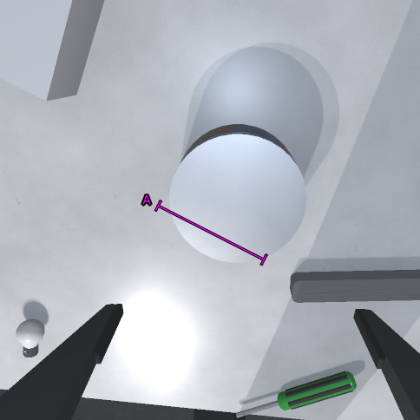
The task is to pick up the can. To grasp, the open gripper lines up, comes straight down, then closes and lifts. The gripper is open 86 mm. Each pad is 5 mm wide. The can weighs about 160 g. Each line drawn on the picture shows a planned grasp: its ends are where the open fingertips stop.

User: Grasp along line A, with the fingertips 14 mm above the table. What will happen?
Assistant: It slips out as the fingers close.
